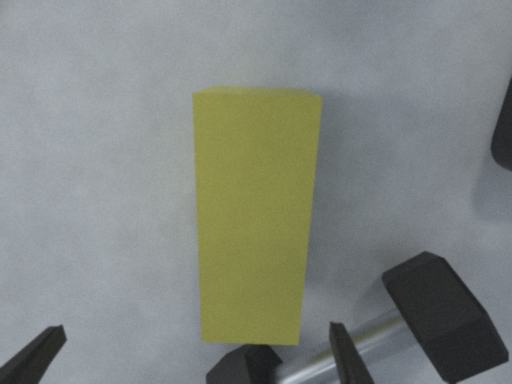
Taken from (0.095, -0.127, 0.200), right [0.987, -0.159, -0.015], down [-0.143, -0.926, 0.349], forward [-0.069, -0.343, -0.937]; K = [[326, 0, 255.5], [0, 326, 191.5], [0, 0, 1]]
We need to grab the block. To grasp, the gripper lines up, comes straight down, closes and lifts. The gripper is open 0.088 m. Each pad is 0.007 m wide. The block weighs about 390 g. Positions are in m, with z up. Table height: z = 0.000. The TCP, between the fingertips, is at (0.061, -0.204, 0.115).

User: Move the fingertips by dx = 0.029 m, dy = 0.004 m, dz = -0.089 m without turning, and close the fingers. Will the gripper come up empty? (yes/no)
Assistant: no

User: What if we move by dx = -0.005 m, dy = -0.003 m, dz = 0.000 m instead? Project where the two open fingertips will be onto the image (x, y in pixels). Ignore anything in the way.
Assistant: (54, 341) and (313, 338)

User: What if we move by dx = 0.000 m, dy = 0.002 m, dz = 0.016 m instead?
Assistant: (32, 367) and (339, 364)

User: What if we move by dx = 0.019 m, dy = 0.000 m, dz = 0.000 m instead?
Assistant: (120, 325) and (388, 322)

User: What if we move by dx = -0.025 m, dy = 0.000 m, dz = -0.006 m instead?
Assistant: (9, 327) and (254, 324)

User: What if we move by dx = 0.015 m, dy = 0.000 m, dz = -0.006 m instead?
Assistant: (115, 313) and (368, 310)

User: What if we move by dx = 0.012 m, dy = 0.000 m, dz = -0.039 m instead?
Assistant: (139, 263) and (338, 260)
